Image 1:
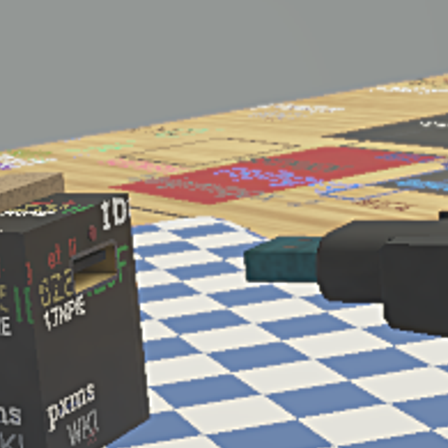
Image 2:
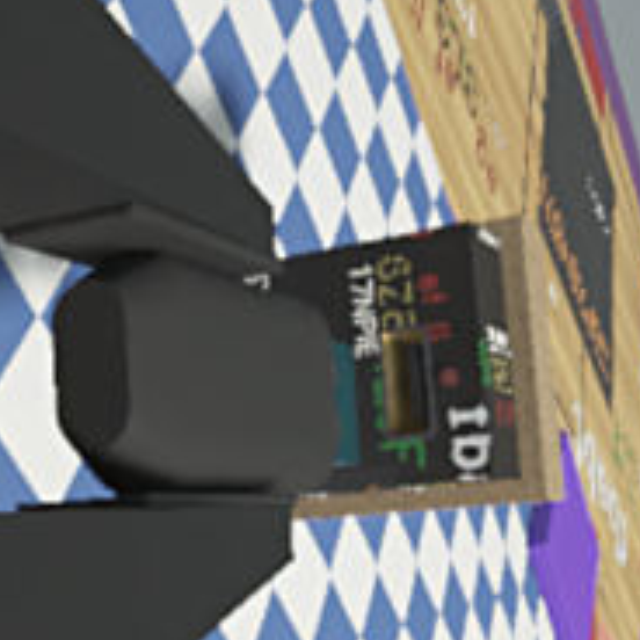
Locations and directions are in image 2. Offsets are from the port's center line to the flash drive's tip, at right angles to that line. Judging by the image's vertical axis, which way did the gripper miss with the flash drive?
Down
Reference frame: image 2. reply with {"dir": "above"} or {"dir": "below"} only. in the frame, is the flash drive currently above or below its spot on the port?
{"dir": "below"}
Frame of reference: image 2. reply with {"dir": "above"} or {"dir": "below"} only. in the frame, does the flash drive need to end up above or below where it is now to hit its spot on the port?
{"dir": "above"}
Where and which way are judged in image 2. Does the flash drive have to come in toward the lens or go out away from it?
out
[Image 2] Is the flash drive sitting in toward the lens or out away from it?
in
